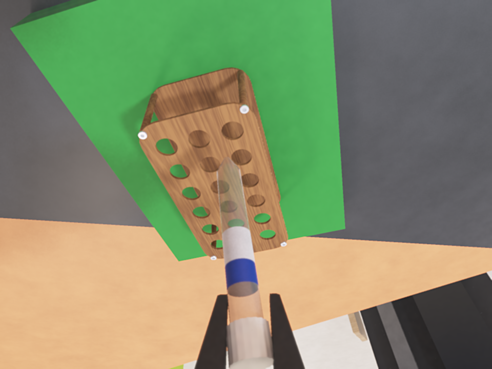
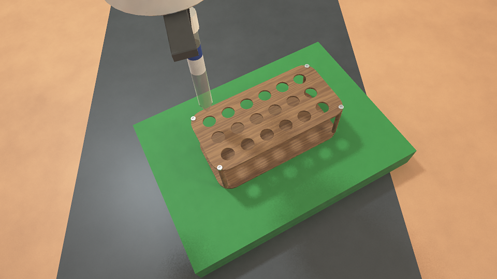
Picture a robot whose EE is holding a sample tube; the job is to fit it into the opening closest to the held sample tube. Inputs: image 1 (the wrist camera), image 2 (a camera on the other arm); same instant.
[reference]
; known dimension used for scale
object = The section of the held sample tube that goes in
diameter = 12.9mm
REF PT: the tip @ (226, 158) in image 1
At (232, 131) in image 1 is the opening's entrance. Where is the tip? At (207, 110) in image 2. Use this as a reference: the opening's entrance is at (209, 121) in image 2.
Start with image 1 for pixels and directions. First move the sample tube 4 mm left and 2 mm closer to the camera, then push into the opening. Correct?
No. That move goes the wrong way. Swing the sample tube's back end 3.7° left and 2.1° closer to the camera, pivoting on its tip. Move the sample tube 4 mm right and 2 mm closer to the camera. Then push it straight in.
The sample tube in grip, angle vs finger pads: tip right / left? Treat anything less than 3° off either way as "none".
Left
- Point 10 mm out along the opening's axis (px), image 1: (233, 140)
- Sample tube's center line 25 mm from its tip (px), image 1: (230, 190)
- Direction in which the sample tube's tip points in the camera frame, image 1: [-0.12, -0.71, 0.69]
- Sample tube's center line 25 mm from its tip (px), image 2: (203, 92)
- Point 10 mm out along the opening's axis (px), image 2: (207, 115)
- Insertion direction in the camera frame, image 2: [0.06, 0.48, 0.87]
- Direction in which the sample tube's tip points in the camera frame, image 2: [0.04, 0.54, 0.84]
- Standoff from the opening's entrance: 25 mm
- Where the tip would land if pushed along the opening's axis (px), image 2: (211, 124)
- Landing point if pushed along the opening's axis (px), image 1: (226, 133)
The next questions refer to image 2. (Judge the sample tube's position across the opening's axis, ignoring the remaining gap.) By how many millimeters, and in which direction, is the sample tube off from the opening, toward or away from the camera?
4 mm toward the camera
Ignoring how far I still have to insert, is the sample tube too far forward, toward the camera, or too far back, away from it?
It's too far forward.
